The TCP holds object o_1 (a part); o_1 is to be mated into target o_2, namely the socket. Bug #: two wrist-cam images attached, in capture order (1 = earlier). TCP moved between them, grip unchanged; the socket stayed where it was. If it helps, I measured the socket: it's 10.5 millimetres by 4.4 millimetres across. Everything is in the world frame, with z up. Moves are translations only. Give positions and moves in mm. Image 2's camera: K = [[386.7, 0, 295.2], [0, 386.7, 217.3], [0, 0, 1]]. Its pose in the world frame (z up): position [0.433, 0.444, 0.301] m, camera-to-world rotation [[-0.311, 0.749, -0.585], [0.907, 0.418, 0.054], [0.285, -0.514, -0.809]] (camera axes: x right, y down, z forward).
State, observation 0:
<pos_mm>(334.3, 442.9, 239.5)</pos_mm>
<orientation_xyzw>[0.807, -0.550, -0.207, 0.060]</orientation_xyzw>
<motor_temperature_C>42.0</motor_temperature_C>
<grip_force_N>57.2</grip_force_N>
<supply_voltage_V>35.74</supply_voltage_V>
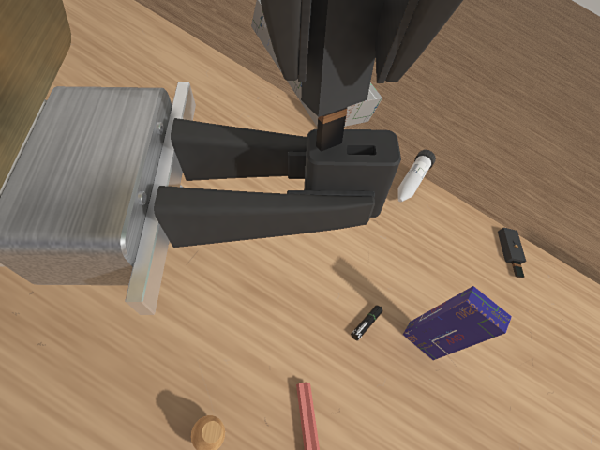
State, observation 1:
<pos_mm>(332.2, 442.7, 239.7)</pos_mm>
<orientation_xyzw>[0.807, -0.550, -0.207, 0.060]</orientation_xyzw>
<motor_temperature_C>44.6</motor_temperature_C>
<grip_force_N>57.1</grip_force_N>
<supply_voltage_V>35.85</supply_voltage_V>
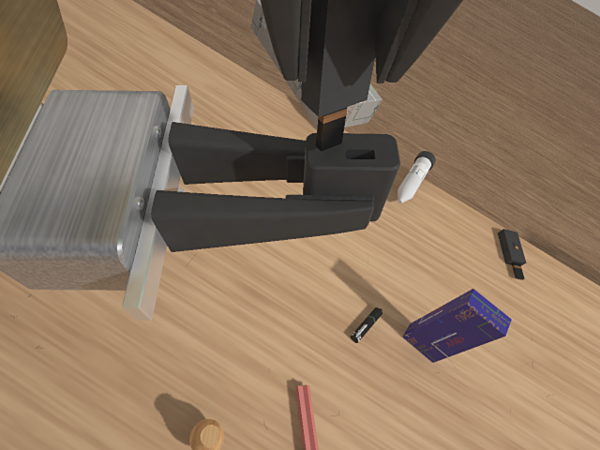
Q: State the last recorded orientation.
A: [0.807, -0.550, -0.207, 0.060]
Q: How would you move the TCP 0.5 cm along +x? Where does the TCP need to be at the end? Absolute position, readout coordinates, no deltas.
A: (337.2, 442.7, 239.7)
